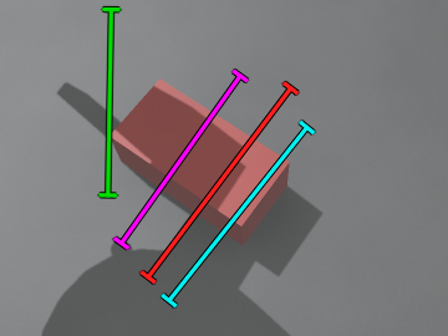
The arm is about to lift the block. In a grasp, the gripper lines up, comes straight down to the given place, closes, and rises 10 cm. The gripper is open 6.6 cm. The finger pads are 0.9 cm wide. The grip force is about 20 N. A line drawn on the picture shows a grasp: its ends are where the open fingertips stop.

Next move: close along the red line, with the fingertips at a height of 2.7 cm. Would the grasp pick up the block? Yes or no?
No
